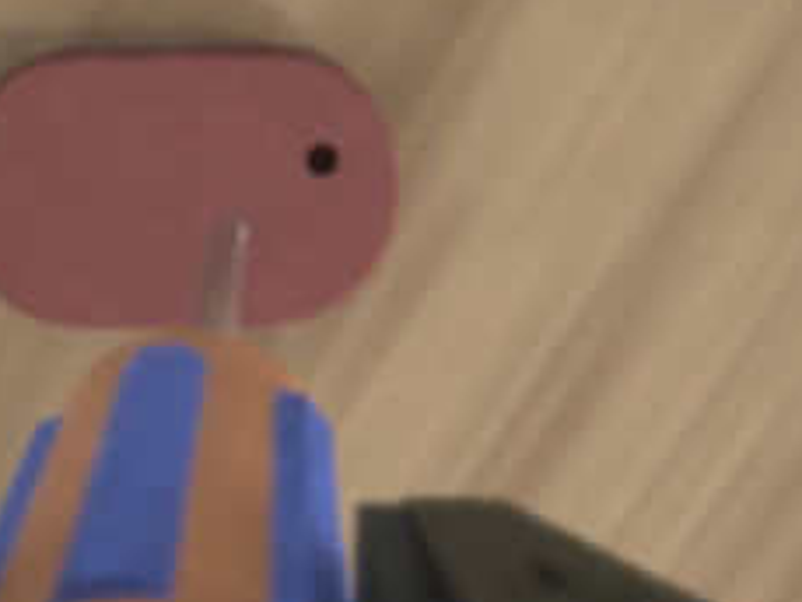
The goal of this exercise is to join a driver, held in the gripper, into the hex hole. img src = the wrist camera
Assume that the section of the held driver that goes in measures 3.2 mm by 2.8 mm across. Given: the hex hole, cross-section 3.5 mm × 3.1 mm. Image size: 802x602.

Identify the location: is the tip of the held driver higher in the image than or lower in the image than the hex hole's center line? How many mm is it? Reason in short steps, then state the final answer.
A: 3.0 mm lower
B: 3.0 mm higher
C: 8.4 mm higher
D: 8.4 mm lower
Leading end at (226, 229), hex hole at (322, 160)
Gap along the axis ≈ 17.4 mm
Pushed straight in, it lands at (223, 191)
Its miss has a component of 31.2 px toward the bottom of the picture
Scale that way ≈ 10.5 px/mm
Offset = 31.2 / 10.5 = 3.0 mm
Answer: A
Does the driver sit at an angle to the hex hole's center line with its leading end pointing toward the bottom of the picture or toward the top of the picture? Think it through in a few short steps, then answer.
Leading end at (226, 229)
50 mm back along its center line: (206, 361)
If it were straight, that would be at (241, 390)
The difference has a component of 28.5 px toward the top of the picture
At about 14.87 px/mm, that's 28.5 / 14.87 = 1.9 mm
Its rear end leans asin(1.9 / 50) = 2° that way, so its leading end points toward the bottom of the picture
Answer: down
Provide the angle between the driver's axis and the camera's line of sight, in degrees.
10
